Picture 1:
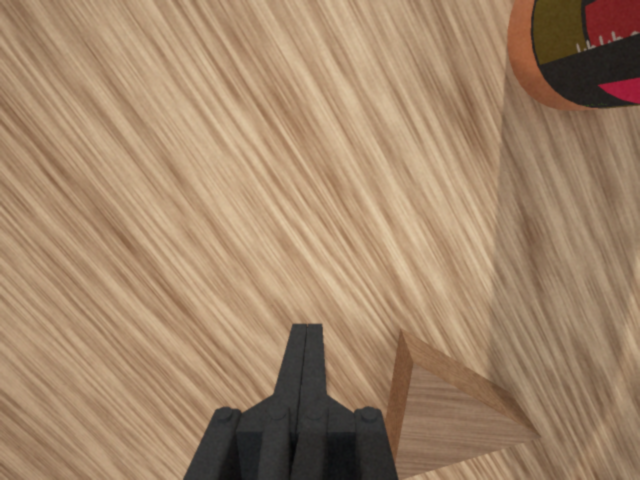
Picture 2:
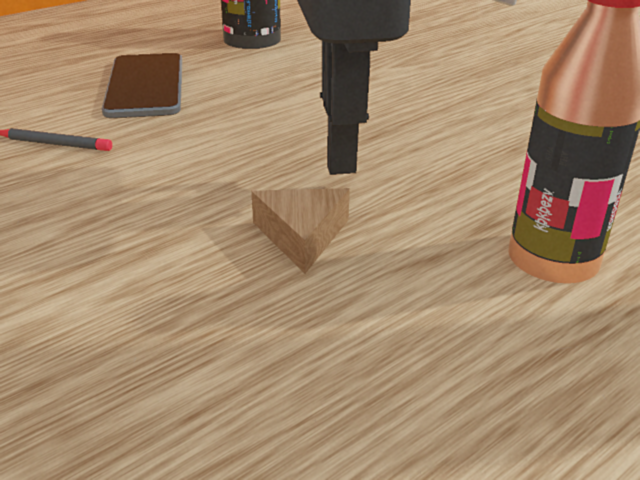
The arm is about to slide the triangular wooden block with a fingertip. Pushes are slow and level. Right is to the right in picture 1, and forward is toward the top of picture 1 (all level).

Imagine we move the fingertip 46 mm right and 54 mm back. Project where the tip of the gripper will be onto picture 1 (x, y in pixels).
[405, 441]

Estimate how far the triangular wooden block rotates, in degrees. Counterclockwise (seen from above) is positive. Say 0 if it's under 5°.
21

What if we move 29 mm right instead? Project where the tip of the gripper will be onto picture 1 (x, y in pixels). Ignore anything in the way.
[374, 344]

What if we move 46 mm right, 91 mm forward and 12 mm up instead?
[450, 118]

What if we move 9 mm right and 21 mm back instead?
[327, 383]
